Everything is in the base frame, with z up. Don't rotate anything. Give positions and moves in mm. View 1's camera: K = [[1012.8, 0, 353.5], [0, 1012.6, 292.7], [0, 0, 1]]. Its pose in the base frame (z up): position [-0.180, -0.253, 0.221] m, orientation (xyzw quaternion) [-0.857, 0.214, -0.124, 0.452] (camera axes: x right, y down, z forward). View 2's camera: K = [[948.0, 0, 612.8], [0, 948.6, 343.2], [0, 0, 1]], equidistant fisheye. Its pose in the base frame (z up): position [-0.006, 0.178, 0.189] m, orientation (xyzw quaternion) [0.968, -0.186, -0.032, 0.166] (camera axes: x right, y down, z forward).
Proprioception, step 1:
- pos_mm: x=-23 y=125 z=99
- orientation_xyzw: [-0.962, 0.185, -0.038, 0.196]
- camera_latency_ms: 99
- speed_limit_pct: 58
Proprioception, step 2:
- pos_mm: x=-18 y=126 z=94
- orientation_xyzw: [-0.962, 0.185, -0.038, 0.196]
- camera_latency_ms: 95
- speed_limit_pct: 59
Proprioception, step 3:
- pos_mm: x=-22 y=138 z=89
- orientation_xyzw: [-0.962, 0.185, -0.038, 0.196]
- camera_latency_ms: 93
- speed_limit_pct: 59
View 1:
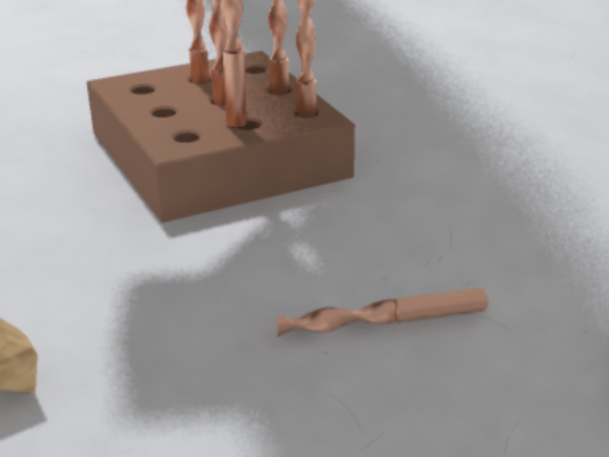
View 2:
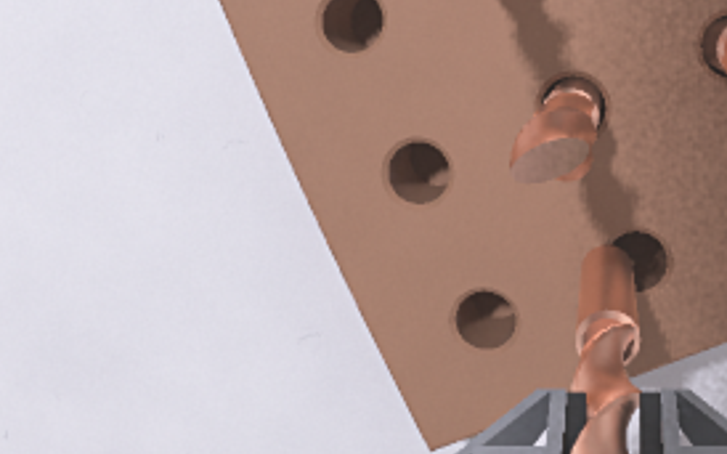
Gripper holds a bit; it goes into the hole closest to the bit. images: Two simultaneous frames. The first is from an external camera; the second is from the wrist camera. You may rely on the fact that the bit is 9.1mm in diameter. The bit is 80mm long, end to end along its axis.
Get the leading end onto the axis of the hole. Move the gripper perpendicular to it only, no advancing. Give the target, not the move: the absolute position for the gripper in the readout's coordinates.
x=-17 y=137 z=89
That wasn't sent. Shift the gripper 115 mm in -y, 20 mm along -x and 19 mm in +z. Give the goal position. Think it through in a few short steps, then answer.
Now at x=-22 y=138 z=89
Move by x=-20 y=-115 z=19
x: -22 - 20 = -42
y: 138 - 115 = 23
z: 89 + 19 = 108
So: x=-42 y=23 z=108
